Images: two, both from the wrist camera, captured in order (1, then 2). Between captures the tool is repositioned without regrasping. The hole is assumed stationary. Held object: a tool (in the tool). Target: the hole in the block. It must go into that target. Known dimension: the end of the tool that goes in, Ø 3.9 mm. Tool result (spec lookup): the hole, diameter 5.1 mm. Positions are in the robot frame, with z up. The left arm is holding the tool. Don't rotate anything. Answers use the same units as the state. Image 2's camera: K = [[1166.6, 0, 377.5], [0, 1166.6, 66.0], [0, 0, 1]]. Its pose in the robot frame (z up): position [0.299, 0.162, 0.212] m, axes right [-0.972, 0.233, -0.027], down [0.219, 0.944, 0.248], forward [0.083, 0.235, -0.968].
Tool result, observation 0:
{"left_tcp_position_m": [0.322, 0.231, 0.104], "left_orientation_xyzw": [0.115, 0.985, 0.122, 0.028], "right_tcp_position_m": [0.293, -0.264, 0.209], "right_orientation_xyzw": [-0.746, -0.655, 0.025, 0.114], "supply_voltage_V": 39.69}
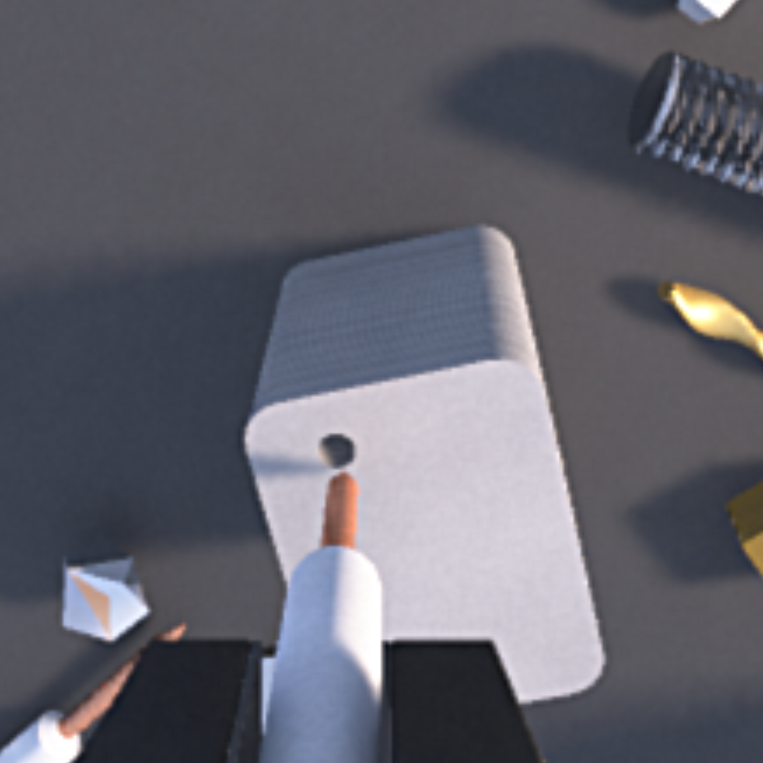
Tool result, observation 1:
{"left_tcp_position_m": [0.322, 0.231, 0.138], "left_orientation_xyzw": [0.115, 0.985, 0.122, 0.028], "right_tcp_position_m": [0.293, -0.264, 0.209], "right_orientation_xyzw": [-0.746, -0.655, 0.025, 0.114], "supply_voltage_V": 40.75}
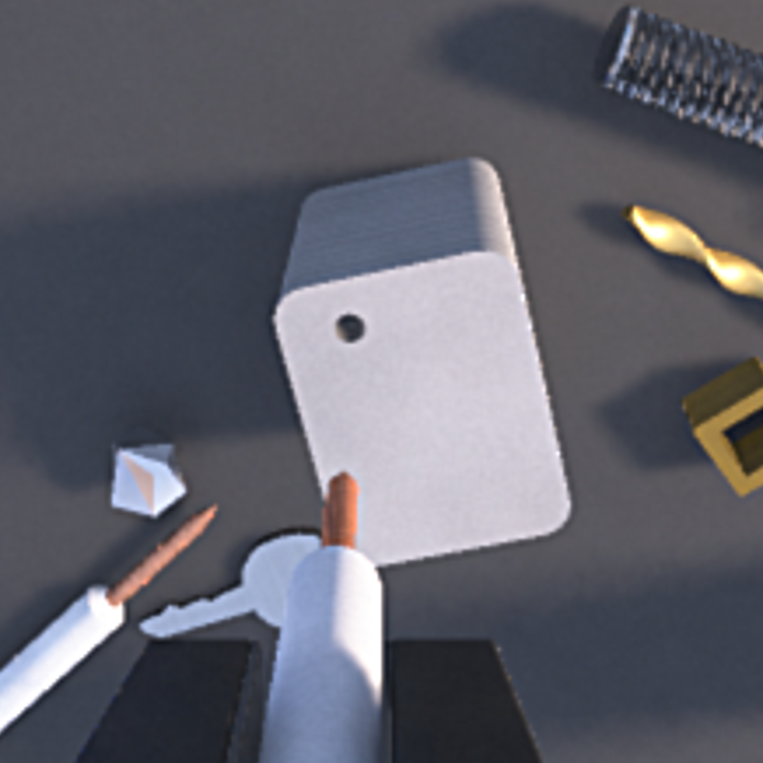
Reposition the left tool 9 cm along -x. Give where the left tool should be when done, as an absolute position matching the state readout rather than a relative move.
[0.232, 0.231, 0.138]
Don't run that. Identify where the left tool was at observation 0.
[0.322, 0.231, 0.104]
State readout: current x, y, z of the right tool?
[0.293, -0.264, 0.209]
